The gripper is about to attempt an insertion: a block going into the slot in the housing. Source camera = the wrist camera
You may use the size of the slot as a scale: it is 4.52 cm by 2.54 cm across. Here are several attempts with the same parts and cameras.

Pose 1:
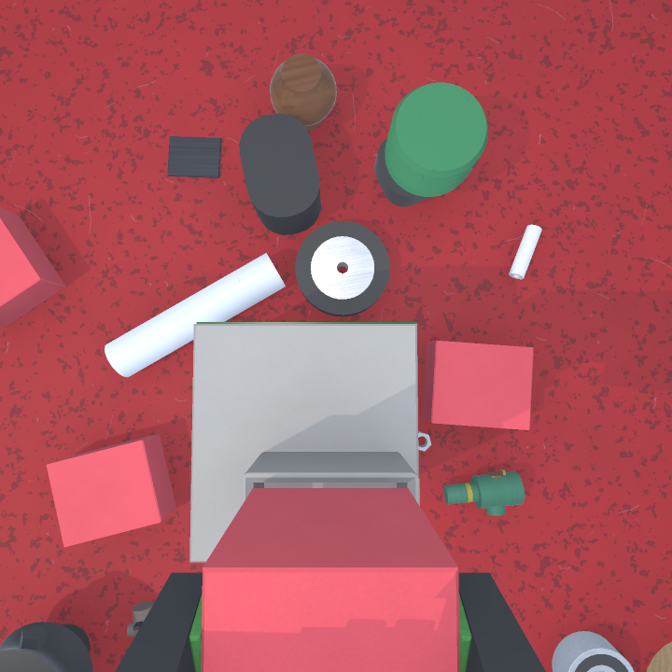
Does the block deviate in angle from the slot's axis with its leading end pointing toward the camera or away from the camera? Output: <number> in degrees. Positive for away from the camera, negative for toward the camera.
0
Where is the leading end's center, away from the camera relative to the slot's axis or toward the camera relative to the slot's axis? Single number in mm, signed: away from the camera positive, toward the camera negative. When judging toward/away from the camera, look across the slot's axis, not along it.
0.0
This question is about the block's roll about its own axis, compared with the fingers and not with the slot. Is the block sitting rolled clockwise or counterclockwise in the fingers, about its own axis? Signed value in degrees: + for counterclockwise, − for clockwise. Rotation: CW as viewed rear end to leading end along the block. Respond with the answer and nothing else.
0
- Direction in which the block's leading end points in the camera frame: [0.00, 0.06, 1.00]

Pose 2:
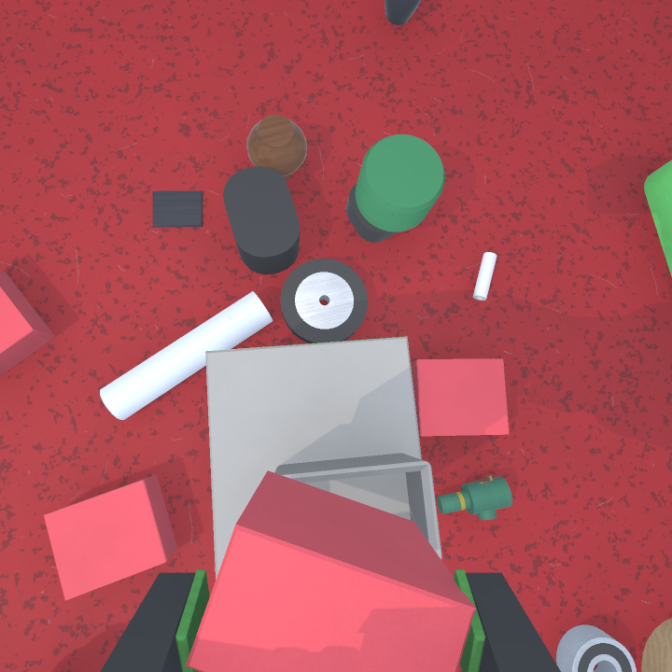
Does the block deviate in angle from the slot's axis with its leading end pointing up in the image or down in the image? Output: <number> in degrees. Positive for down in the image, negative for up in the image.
-4
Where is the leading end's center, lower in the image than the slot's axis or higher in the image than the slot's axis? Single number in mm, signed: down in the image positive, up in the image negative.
+1.6
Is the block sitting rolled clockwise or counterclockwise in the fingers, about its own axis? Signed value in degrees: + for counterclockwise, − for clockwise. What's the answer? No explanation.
-19
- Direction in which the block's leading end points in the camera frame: [-0.03, 0.10, 0.99]
